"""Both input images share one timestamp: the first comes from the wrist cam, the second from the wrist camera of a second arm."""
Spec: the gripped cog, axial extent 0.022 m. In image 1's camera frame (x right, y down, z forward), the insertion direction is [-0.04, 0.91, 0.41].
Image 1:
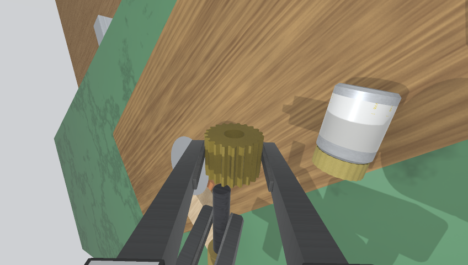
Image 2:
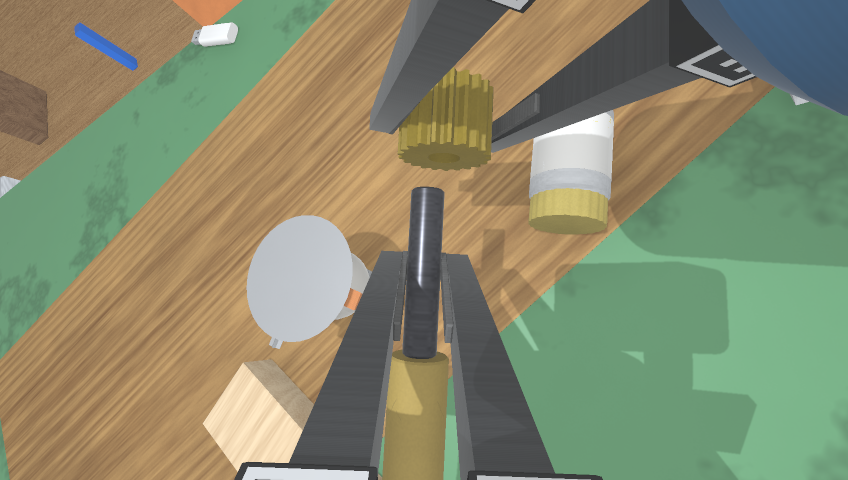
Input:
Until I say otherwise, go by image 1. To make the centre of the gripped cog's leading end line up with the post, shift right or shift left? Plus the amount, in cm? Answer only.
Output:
left, 0.59 cm
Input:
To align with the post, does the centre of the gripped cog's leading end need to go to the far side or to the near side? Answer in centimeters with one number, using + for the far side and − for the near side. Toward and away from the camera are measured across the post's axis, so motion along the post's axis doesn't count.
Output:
-0.22
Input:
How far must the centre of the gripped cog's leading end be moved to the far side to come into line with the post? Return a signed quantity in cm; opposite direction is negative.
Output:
-0.22
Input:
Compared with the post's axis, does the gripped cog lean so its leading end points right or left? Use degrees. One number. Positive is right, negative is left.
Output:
0
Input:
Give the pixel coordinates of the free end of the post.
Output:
(221, 188)
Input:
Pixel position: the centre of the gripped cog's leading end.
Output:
(232, 169)
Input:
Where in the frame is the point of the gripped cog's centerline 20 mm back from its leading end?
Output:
(234, 138)
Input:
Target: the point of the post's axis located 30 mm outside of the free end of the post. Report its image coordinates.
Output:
(222, 142)
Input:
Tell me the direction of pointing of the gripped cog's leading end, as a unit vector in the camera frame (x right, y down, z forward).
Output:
[-0.04, 0.91, 0.41]
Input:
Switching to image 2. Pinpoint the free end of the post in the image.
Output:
(428, 189)
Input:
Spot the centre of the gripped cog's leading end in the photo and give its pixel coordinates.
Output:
(443, 158)
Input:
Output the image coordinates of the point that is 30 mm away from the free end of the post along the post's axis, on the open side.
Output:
(432, 98)
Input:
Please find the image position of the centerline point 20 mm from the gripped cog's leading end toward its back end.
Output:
(446, 99)
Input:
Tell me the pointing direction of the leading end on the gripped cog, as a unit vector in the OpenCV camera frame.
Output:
[-0.05, 1.00, -0.08]
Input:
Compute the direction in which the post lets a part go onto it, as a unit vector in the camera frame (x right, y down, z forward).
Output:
[-0.05, 1.00, -0.08]
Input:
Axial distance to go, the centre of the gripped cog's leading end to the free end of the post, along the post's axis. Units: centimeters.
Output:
1.19 cm
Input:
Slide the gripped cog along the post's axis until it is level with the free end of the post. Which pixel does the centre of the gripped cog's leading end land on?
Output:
(442, 193)
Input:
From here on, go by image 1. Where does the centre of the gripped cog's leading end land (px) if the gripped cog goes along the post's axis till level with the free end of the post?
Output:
(231, 186)
